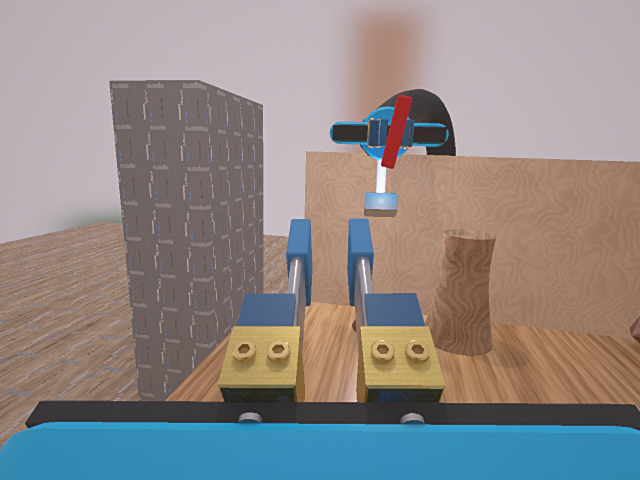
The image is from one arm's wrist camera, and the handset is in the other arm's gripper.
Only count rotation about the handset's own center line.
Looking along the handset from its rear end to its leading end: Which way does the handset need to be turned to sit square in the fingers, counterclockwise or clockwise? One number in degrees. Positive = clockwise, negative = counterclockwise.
10
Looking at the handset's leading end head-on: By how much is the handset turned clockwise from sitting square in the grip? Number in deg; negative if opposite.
10
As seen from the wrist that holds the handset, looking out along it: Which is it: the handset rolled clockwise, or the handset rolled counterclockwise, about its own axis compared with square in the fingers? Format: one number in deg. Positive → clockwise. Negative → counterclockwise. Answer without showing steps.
-10
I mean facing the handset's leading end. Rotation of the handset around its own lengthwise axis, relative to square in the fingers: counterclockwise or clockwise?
Clockwise
